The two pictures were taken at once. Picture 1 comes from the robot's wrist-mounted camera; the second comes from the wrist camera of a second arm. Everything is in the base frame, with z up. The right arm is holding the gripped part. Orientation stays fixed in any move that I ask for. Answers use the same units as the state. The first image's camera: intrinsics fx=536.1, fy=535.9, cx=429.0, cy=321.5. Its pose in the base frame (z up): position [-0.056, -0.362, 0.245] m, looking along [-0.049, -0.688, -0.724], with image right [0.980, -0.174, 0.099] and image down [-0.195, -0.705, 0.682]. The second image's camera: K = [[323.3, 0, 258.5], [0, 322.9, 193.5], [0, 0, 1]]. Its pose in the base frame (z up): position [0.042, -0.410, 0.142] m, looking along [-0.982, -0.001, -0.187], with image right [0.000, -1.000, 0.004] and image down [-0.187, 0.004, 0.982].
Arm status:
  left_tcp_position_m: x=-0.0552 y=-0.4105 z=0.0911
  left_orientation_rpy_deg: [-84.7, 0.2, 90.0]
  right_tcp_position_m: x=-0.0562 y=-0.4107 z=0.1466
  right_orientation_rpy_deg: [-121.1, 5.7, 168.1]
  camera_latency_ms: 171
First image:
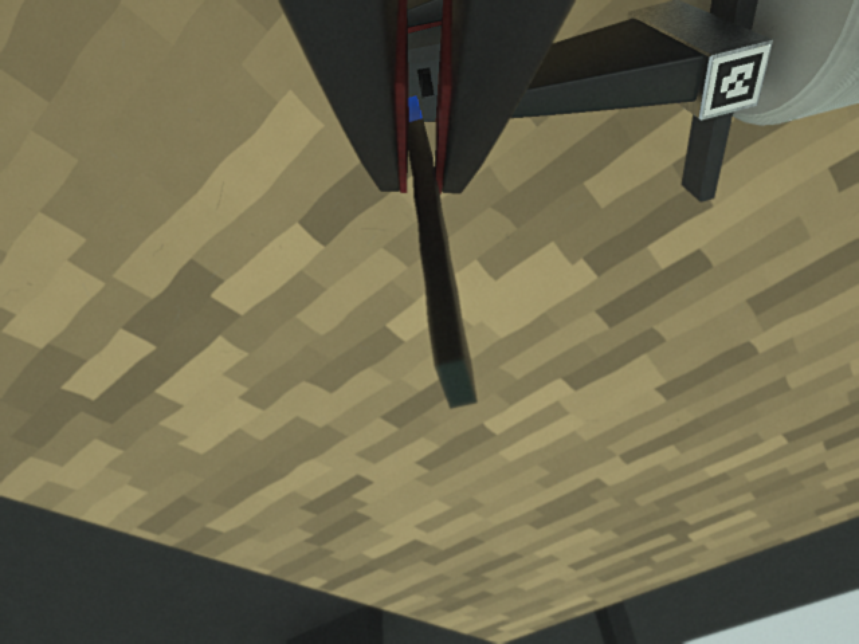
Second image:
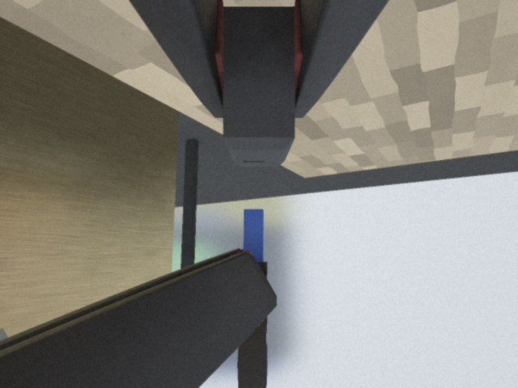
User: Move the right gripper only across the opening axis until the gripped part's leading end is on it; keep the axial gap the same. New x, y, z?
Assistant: x=-0.0540 y=-0.4107 z=0.1468
